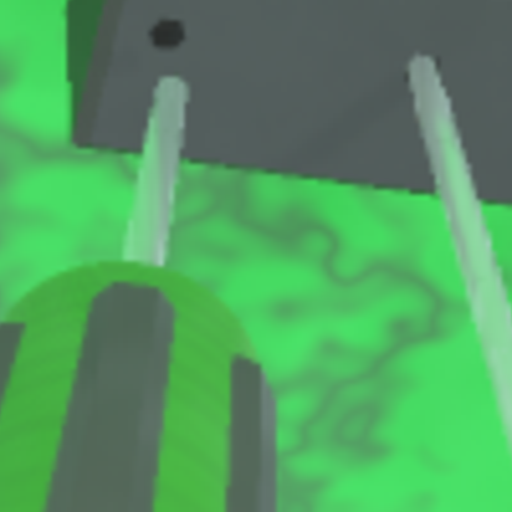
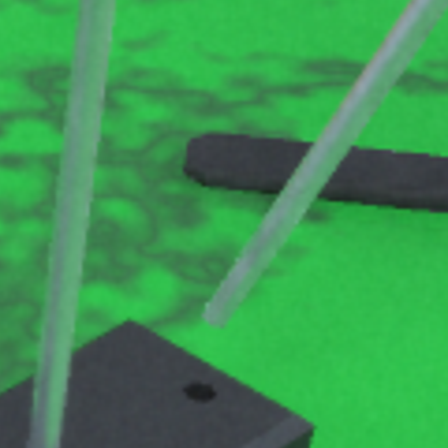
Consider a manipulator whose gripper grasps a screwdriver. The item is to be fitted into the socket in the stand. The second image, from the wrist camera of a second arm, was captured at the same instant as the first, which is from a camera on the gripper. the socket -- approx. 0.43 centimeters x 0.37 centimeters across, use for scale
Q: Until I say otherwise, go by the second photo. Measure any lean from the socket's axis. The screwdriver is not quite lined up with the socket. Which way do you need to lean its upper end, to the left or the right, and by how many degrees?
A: To the left, 19°
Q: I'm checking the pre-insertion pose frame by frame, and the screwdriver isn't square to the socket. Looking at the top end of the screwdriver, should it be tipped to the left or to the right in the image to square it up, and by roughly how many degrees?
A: To the left, about 19°
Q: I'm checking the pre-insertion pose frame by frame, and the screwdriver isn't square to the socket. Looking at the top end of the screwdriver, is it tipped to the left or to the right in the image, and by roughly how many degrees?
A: To the right, about 19°
